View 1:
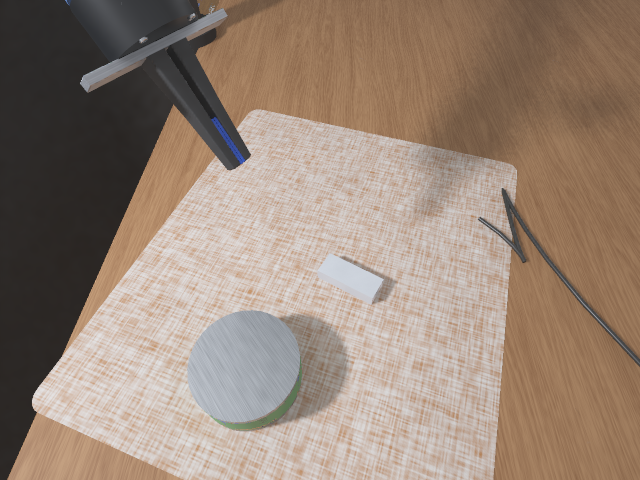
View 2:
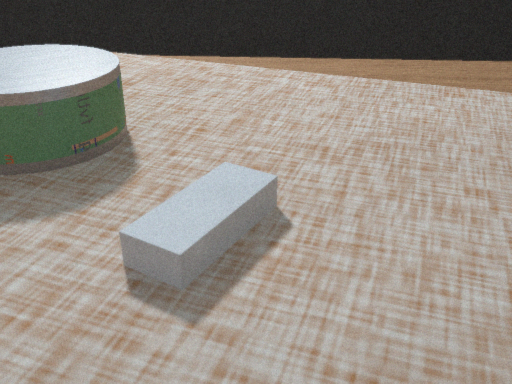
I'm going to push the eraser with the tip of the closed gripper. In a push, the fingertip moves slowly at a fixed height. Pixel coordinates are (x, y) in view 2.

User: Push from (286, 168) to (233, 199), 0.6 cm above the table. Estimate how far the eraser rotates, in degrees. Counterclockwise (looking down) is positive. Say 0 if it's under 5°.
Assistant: 0
